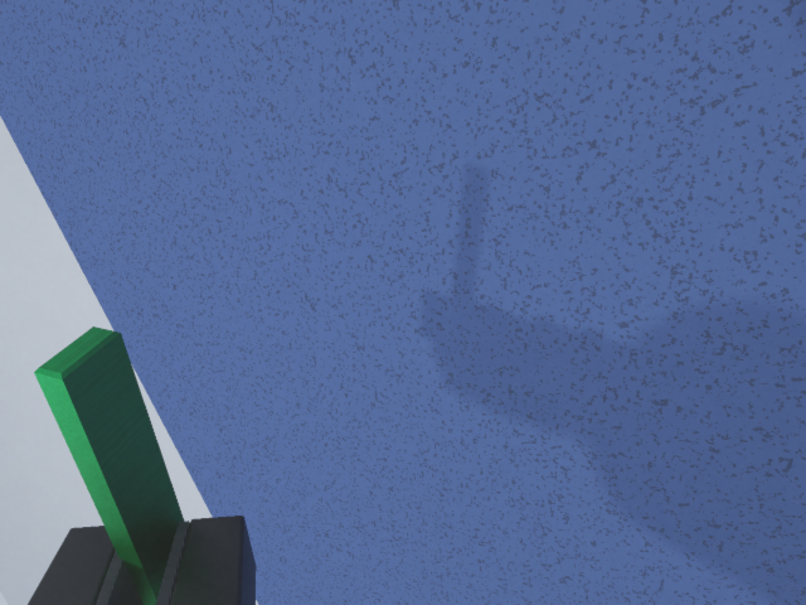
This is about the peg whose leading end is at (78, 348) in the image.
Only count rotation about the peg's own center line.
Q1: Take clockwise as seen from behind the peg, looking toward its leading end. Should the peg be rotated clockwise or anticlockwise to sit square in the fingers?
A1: clockwise
